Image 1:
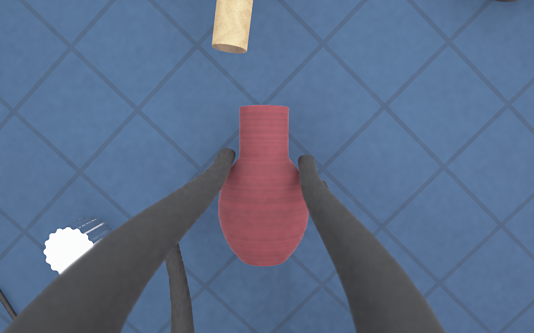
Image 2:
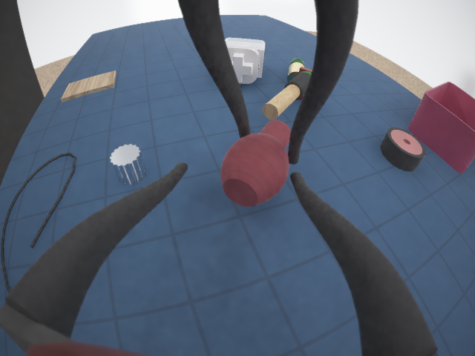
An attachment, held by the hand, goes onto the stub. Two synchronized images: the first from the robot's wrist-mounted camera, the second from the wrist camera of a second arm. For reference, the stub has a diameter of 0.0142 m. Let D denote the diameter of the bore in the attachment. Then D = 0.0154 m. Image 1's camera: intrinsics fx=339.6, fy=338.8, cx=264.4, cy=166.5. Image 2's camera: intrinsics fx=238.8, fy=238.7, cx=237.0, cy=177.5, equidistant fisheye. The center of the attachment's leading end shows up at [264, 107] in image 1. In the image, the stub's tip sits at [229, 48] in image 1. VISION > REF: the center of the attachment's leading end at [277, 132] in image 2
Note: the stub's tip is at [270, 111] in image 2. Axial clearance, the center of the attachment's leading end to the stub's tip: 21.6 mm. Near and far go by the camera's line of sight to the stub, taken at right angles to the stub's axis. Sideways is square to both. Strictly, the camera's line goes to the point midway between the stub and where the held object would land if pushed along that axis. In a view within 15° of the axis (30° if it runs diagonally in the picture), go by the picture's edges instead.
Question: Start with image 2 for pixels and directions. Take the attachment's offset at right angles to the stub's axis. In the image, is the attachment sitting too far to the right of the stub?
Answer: Yes
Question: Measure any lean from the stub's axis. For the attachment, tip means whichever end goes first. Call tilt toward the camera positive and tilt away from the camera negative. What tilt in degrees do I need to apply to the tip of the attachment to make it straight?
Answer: +4°
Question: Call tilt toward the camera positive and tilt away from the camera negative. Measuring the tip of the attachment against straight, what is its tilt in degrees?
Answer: -4°
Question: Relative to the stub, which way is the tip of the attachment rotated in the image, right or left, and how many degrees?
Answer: Left, 6 degrees
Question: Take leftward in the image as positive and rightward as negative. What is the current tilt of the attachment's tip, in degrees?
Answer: 6°
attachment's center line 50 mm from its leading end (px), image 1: [263, 225]
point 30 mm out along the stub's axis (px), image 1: [220, 122]
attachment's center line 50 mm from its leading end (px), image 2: [250, 176]
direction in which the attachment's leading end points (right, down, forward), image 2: [0.43, -0.63, 0.64]
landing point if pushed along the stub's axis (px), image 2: [289, 119]
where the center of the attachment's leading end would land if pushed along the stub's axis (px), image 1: [270, 54]
